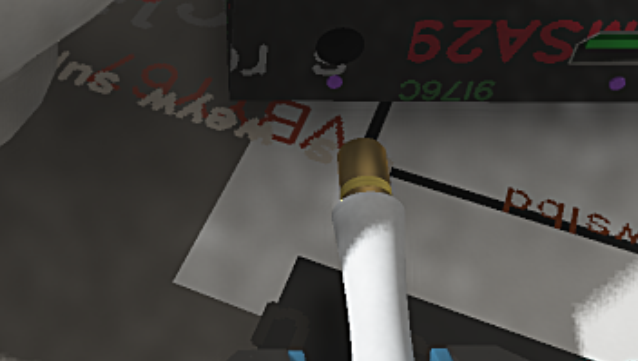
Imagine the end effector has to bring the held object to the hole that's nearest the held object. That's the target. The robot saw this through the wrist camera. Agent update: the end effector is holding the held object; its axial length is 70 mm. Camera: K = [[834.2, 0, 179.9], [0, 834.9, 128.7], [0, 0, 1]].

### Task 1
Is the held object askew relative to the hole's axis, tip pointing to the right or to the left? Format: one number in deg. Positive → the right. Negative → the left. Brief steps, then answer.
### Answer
Tip at (361, 153)
20 mm back along its center line: (377, 304)
If it were straight, that would be at (389, 305)
The difference has a component of 12.1 px to the left
At about 10.61 px/mm, that's 12.1 / 10.61 = 1.1 mm
Its rear end leans asin(1.1 / 20) = 3° that way, so its tip points to the right
So: 3
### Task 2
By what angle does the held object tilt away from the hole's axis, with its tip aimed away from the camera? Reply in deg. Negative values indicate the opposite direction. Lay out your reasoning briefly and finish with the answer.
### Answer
If it were straight, the held object would be seen about 48° from end-on
It's seen about 47° from end-on
Its rear end leans 48 - 47 = 1° nearer to the camera, so its tip points further from the camera
So: 1
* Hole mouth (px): (340, 46)
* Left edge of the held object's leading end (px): (337, 157)
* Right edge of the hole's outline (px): (364, 41)
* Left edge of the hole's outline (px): (316, 51)
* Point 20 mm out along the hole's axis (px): (361, 161)
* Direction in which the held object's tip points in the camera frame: [0.08, -0.70, 0.71]
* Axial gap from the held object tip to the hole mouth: 18.7 mm
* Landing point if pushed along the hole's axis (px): (341, 47)
